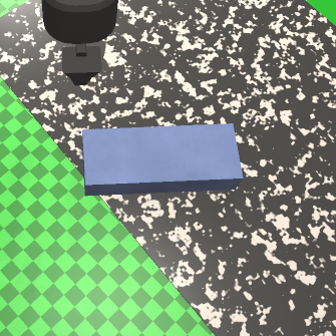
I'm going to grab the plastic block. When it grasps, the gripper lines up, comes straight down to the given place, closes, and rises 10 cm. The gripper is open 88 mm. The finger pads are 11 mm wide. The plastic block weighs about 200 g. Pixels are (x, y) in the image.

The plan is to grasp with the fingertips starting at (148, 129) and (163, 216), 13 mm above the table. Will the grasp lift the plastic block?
Yes.
